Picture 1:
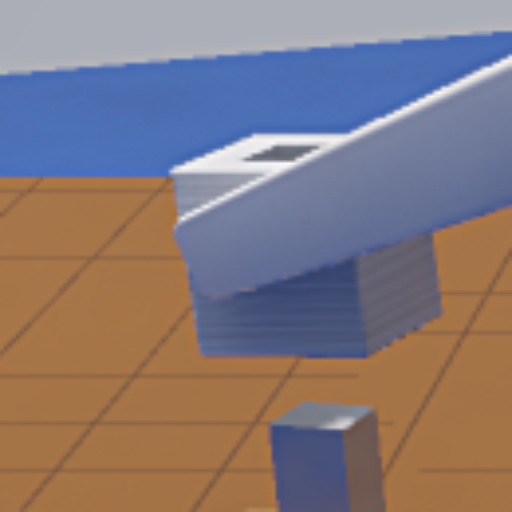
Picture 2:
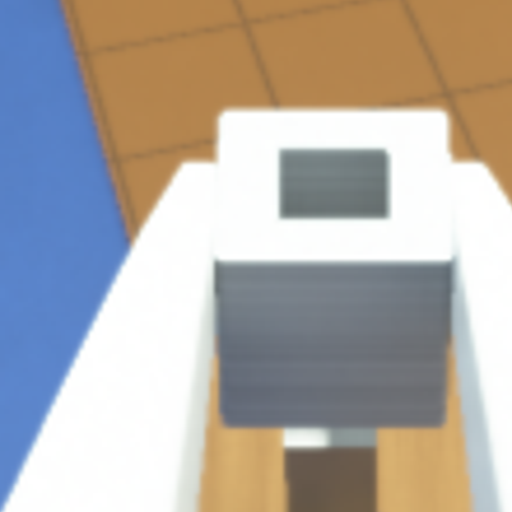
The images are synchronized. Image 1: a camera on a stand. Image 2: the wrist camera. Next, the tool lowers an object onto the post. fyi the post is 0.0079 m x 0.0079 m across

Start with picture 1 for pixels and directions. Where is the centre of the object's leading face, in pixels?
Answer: [323, 335]
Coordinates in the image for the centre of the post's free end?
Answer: [322, 415]
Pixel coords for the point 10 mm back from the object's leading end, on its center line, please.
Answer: [309, 236]
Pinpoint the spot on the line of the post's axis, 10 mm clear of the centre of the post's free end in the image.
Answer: [313, 319]
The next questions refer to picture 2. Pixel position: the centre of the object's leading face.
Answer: [333, 351]
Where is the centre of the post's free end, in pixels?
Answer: [329, 411]
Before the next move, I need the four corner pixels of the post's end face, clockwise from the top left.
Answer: [283, 377], [374, 375], [376, 445], [282, 448]
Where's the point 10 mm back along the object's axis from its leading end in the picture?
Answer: [333, 261]
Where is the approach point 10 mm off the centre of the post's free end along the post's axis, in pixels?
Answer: [325, 331]
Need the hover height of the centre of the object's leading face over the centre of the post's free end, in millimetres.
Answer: 8.2
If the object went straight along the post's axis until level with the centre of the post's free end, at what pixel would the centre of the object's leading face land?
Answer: [336, 417]
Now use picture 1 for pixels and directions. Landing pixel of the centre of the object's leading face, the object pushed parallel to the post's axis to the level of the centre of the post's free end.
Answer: [331, 414]
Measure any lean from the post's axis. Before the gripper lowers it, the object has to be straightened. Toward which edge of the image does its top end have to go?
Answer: Right
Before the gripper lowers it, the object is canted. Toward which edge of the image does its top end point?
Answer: Left
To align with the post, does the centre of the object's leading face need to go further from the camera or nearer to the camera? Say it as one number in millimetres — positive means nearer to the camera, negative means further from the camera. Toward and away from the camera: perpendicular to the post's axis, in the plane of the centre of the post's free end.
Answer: 0.2
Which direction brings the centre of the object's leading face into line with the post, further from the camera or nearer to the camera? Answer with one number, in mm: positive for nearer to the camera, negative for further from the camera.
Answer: 0.2
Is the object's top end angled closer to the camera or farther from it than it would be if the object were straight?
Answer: It's angled farther from the camera.
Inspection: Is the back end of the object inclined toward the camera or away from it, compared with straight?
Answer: The back end is inclined 3° away from the camera.
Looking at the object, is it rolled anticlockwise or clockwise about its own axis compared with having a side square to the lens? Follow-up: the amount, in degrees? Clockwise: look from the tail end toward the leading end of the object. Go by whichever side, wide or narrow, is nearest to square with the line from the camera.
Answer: 28° clockwise
